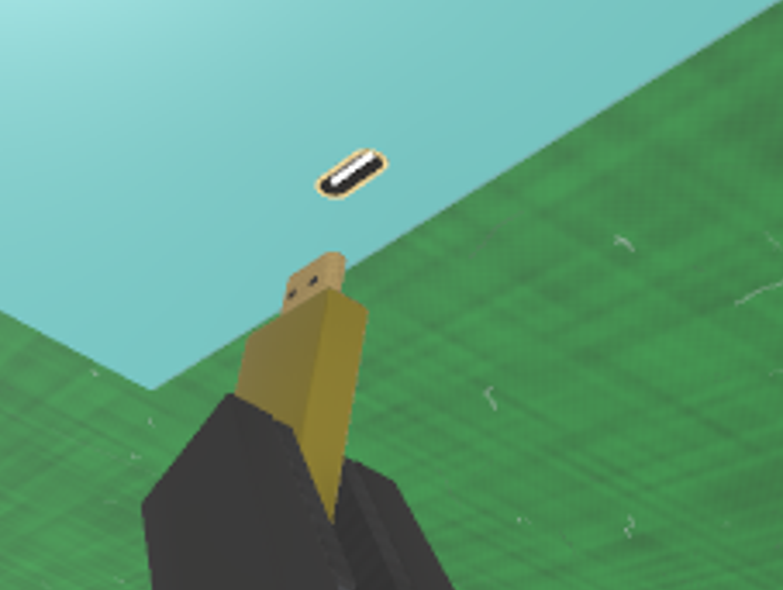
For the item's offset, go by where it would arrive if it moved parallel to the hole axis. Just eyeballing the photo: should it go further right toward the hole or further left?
It should go further right.
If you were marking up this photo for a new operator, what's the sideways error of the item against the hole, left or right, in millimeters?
Left, 1.6 mm
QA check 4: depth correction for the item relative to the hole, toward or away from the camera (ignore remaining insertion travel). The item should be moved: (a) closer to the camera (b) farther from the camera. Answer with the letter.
a
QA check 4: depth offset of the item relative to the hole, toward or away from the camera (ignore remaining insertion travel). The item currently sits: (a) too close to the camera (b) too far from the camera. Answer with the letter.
b
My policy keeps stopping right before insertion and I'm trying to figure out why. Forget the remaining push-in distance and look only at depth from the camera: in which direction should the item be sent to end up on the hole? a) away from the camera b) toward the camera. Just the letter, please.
b
